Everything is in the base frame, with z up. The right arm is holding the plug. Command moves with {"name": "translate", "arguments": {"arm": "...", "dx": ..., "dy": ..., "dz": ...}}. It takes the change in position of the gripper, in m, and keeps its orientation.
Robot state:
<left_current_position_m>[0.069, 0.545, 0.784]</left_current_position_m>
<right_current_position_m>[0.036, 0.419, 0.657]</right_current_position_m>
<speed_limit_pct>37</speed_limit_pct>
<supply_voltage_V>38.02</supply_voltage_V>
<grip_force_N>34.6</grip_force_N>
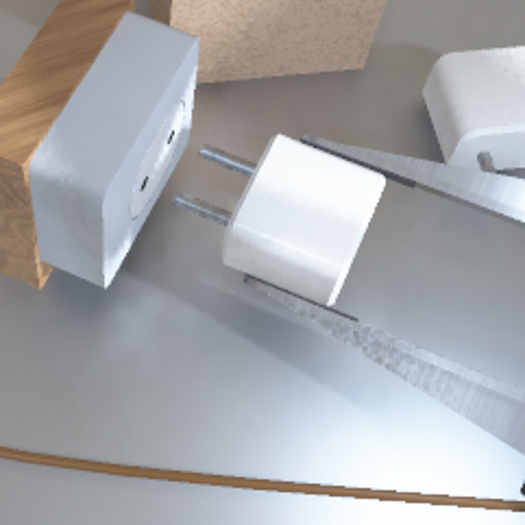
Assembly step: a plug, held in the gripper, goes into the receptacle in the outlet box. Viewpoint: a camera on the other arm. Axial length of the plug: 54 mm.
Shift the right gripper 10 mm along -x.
{"name": "translate", "arguments": {"arm": "right", "dx": -0.010, "dy": 0.000, "dz": 0.000}}
